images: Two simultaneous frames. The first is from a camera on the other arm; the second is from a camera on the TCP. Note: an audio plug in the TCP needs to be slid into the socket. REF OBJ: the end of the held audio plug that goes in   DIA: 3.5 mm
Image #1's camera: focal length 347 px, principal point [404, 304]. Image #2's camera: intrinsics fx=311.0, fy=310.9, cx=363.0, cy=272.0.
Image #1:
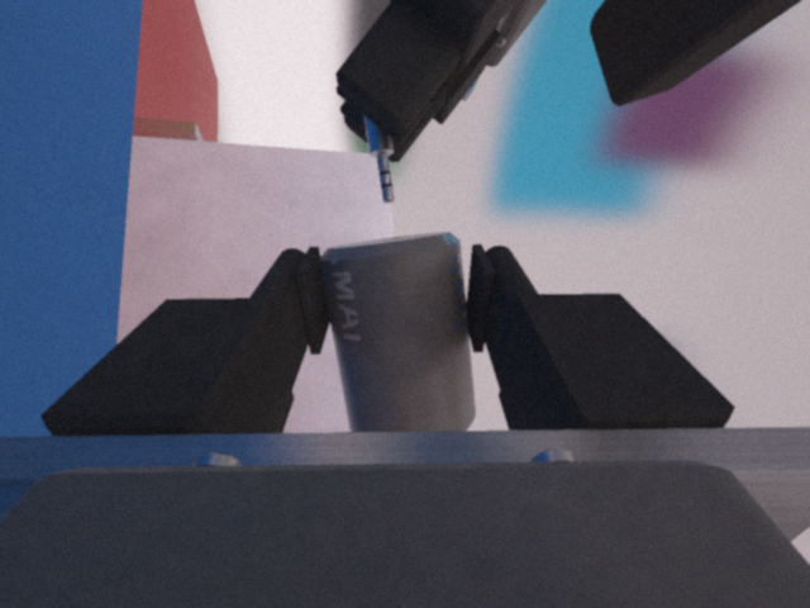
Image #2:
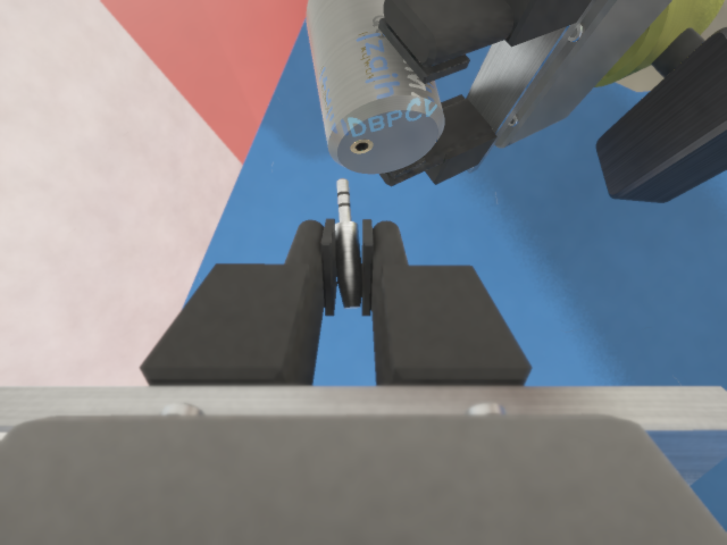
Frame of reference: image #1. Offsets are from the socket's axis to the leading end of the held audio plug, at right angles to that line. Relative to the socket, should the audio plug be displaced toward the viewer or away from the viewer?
Toward the viewer

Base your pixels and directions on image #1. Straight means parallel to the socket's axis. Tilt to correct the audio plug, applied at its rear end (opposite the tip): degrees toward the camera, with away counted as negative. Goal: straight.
5°
